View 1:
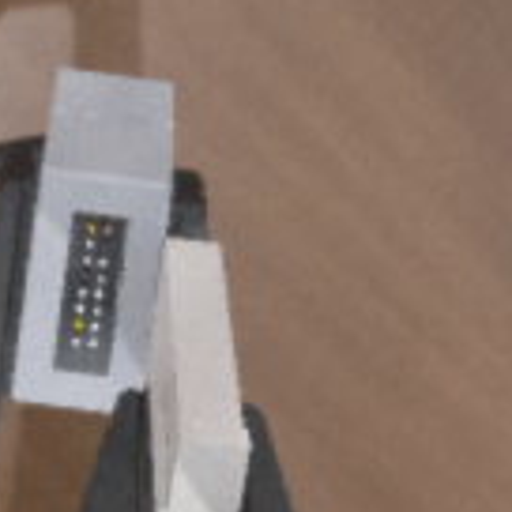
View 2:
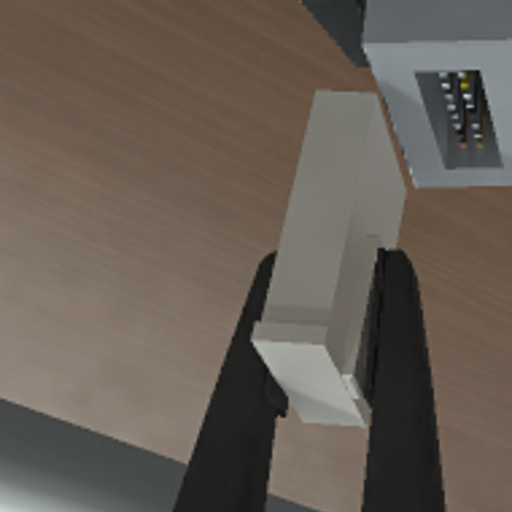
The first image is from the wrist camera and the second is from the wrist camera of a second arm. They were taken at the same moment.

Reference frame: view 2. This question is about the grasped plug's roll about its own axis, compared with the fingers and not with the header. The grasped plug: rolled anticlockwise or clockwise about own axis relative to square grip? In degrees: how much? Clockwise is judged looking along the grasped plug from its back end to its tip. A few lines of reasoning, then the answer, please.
Across its tip, its midline runs from (335, 139) to (392, 142)
Square in the fingers, that would run from (335, 140) to (392, 142)
So it's rolled about 2° clockwise
=> Clockwise, 2°
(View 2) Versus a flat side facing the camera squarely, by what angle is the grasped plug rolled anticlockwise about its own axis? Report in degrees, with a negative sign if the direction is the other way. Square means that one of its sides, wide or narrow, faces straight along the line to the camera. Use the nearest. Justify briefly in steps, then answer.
Across its tip, its midline runs from (335, 139) to (392, 142)
Square to the camera, that would run from (335, 134) to (392, 147)
So it's rolled about 18° anticlockwise
=> +18
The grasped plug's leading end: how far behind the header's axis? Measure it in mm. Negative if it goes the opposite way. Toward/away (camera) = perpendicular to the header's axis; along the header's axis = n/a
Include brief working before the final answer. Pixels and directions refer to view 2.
View 2: tip at (364, 141), header at (461, 122)
View 1: tip at (180, 315), header at (91, 294)
Let g be the gap along the axis, d the offset away from view 2's camera, and s the offset to the right in view 2
s ≈ -10.5 mm
In view 2 it looks 3.0 mm out along the axis: 0.84 g + 0.55 d + 0.02 s = 3.0
In view 1 it looks 1.2 mm out along the axis: 0.57 g - 0.79 d - 0.22 s = 1.2
Solving: g = 2.0 mm, d = 2.8 mm
=> +2.8
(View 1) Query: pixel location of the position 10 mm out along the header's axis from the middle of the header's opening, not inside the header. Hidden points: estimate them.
(84, 354)
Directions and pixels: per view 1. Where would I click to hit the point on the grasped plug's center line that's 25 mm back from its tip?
(194, 498)
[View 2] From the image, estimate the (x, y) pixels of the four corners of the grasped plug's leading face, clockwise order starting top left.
(316, 87), (376, 90), (406, 188), (352, 185)
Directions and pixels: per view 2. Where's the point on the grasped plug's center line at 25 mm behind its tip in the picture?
(322, 342)
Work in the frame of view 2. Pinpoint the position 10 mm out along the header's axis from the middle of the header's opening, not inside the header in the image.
(455, 200)
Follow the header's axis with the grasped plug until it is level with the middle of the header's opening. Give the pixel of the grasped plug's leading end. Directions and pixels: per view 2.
(365, 126)
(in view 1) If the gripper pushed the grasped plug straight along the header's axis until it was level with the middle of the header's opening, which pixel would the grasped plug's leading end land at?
(180, 303)
